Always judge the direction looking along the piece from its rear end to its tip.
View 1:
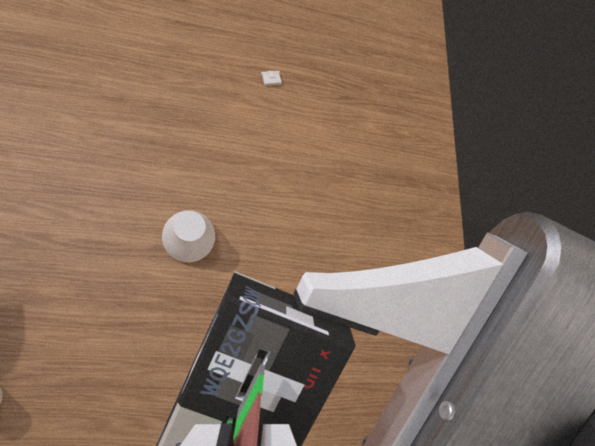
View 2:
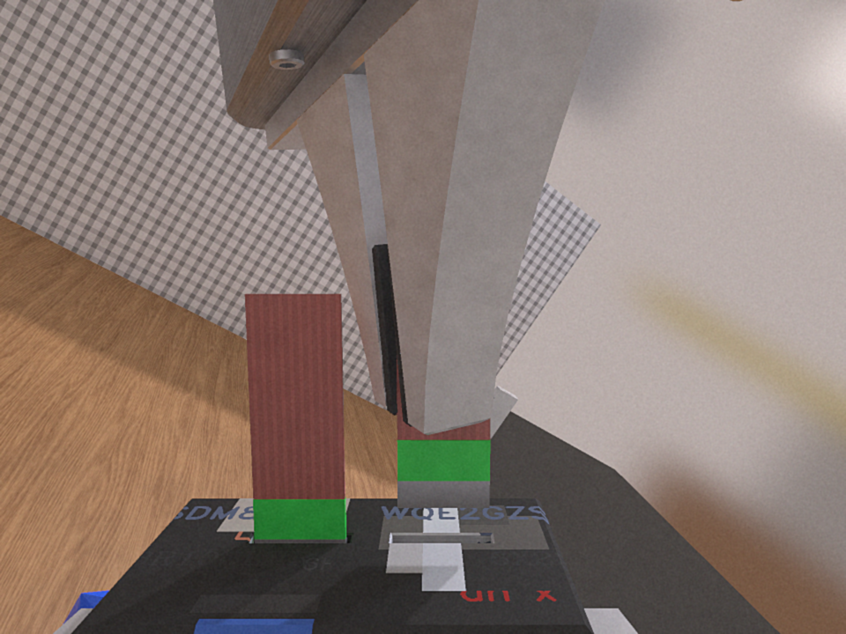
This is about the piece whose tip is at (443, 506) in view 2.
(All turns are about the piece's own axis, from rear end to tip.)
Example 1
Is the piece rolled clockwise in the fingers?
yes
